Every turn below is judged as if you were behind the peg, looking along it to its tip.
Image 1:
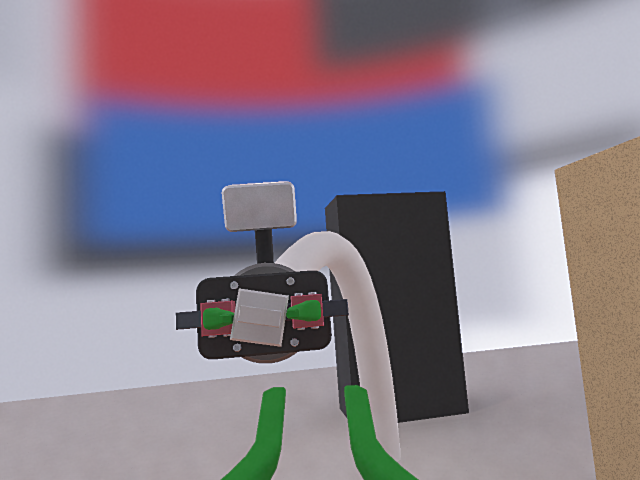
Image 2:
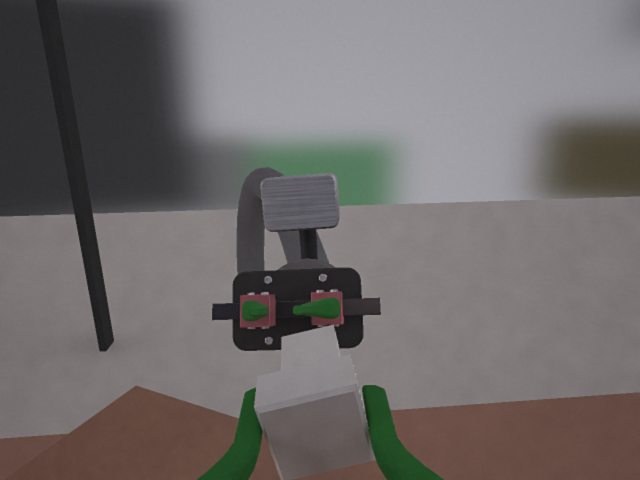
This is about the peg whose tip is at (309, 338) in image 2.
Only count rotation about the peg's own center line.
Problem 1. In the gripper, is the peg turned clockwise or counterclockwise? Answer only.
Counterclockwise
